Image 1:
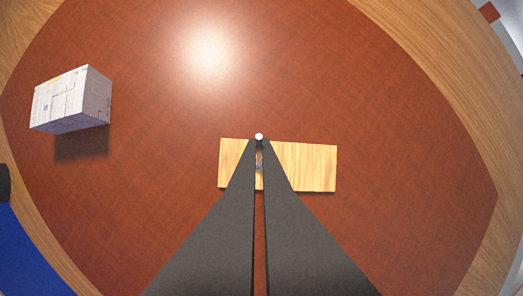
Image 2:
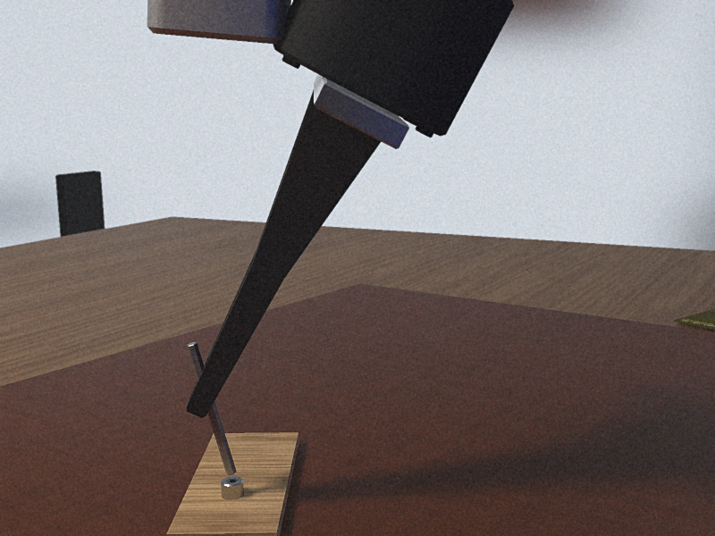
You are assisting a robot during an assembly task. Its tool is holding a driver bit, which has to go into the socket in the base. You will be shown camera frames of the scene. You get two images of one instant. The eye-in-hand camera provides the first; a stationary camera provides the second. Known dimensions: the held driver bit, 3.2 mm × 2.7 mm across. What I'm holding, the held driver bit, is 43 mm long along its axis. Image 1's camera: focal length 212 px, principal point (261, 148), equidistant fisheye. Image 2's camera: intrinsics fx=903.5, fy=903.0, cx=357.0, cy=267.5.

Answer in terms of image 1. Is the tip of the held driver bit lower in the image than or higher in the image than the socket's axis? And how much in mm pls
0.0 mm
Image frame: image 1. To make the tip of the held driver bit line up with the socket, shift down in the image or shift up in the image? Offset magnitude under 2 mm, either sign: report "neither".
neither
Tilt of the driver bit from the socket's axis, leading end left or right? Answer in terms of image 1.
right
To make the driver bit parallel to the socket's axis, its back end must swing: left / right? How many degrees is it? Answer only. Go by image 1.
right, 3 degrees
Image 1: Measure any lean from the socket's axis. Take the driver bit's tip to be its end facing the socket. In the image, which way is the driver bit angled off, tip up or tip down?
Tip down
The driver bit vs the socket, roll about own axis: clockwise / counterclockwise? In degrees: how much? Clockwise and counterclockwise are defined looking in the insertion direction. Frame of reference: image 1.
Unclear from this view: probably between 14 degrees clockwise and 30 degrees counterclockwise. I'd look again from closer, or from another side.
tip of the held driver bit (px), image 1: (259, 163)
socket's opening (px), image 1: (259, 163)
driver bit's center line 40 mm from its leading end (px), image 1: (258, 139)
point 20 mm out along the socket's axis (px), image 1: (261, 162)
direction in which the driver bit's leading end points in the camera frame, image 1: [-0.01, 0.32, 0.95]
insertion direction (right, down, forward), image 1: [-0.07, 0.10, 0.99]
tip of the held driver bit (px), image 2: (231, 473)
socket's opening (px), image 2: (232, 480)
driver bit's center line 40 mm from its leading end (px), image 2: (194, 352)
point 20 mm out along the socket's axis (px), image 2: (229, 417)
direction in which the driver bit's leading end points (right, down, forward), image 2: [0.24, 0.94, 0.25]
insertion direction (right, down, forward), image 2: [0.02, 0.98, 0.19]
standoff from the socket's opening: 2.3 mm
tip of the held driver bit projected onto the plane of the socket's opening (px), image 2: (232, 480)
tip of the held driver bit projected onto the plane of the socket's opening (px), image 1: (258, 163)
